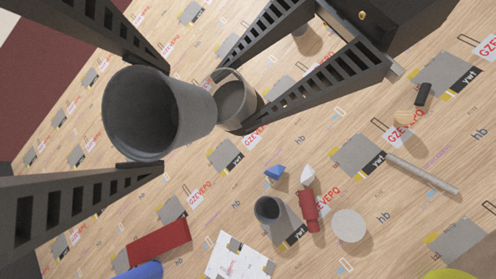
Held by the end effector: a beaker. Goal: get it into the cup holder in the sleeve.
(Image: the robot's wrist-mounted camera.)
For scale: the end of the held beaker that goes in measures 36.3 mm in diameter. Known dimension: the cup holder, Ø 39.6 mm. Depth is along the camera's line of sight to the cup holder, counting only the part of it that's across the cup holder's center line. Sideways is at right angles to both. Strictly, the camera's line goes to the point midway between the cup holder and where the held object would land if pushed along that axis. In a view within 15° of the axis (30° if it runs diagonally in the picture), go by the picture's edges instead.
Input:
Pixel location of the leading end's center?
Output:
(193, 112)
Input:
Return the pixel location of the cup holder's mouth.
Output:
(219, 95)
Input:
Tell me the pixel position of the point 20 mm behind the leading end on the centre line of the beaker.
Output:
(175, 113)
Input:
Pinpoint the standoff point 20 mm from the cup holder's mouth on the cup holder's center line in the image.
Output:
(203, 83)
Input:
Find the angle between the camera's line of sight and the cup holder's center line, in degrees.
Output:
37.1 deg
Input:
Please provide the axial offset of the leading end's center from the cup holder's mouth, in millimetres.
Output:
10 mm
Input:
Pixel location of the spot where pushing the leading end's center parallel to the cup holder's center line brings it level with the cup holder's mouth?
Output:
(201, 116)
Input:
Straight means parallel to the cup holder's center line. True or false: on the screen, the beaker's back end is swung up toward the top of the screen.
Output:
False
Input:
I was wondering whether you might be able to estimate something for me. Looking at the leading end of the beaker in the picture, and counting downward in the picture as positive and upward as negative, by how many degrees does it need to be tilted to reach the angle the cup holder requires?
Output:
+12.9°
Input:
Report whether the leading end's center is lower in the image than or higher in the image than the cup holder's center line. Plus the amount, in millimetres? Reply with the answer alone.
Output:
Lower, 20 mm
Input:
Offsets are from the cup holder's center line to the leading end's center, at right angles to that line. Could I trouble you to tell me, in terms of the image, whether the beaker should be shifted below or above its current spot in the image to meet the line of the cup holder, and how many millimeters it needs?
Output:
Above, 20 mm
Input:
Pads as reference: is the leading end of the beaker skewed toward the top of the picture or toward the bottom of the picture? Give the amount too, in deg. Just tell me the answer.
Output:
Up, 9.8 deg
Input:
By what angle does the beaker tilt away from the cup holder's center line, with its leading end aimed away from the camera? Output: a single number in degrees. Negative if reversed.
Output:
14.5
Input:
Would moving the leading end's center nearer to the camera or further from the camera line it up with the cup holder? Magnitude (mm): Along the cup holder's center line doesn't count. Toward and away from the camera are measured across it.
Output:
Nearer, 4 mm
